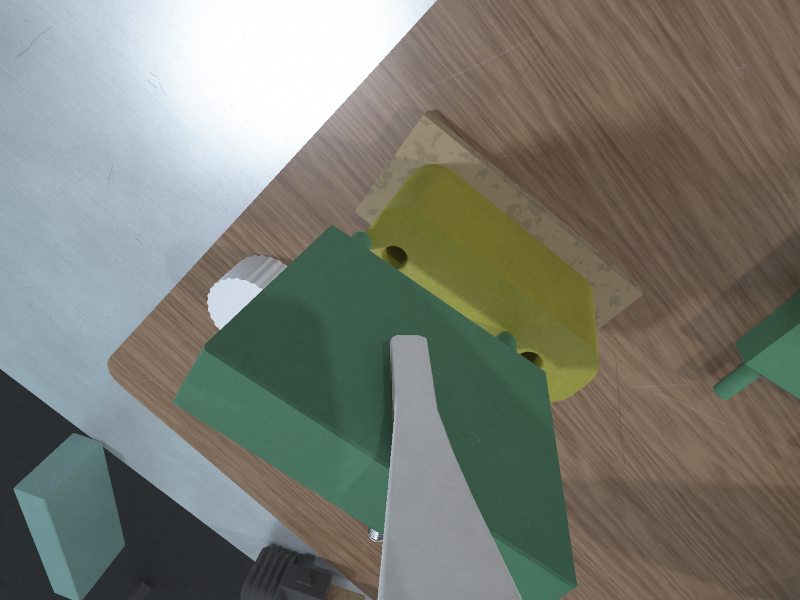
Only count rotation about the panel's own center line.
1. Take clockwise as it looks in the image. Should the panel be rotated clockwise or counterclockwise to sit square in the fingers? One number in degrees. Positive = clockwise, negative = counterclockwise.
-29
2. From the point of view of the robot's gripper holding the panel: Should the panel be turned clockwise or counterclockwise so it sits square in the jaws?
counterclockwise
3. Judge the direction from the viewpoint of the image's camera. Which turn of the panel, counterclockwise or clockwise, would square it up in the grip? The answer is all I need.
counterclockwise
